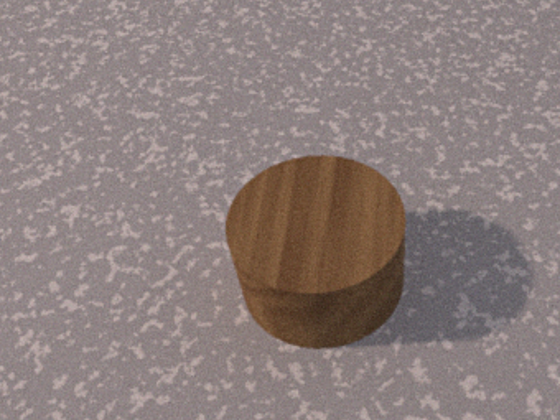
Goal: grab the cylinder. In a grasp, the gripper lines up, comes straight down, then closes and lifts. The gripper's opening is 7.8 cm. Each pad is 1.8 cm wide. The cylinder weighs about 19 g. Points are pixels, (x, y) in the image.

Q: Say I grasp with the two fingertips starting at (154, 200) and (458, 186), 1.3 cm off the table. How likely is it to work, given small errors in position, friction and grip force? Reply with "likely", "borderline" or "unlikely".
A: borderline
